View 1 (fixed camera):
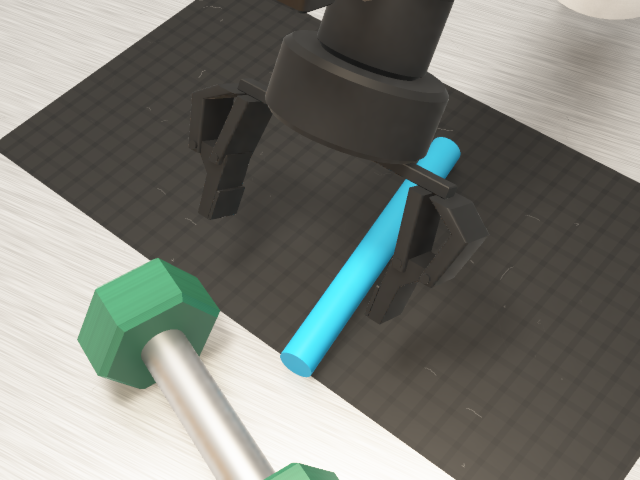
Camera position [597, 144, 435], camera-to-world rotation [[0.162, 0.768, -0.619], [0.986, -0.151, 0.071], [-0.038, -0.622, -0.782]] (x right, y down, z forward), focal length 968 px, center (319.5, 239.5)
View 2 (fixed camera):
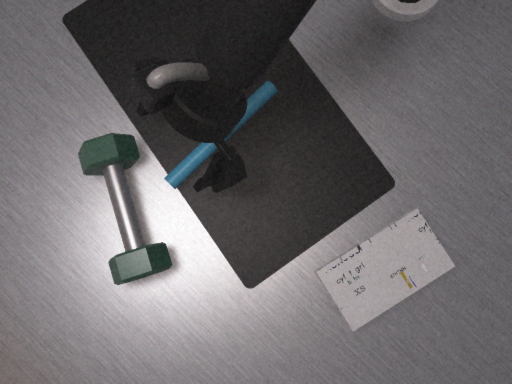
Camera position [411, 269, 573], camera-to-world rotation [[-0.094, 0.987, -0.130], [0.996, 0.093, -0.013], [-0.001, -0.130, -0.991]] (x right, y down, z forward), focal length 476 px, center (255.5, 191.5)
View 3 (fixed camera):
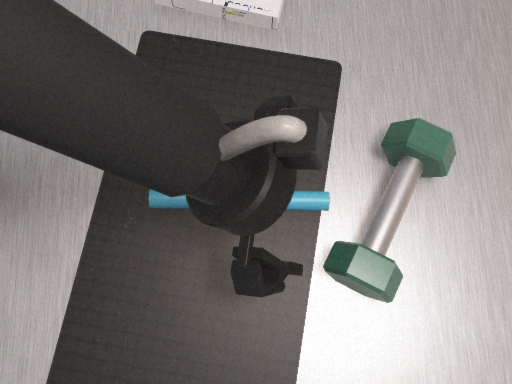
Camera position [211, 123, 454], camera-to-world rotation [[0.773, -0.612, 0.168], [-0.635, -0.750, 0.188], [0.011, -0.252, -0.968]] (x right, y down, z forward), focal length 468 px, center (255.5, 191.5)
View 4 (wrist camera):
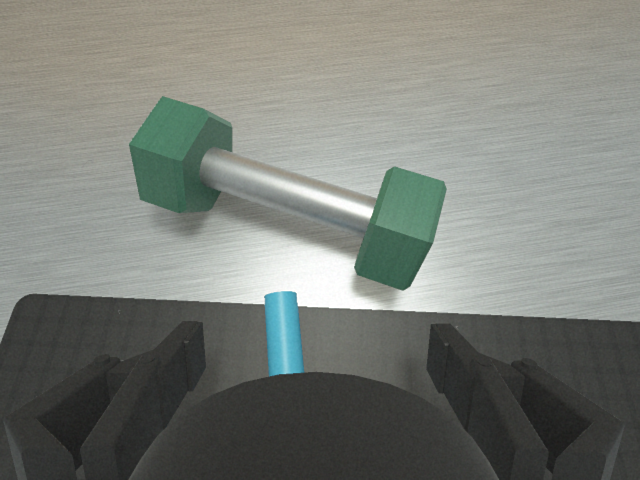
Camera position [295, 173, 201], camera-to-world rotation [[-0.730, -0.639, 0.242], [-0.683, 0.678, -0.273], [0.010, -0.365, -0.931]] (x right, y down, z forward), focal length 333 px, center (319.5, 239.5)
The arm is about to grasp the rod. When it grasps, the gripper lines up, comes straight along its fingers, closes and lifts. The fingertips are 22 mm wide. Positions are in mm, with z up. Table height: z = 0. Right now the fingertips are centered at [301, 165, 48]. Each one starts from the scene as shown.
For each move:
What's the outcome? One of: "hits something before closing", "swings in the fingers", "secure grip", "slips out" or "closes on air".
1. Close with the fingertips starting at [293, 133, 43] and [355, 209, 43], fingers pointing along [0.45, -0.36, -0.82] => closes on air
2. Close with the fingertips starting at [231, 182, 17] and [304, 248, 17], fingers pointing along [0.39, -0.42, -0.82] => secure grip
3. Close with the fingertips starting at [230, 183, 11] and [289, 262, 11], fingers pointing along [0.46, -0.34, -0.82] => secure grip
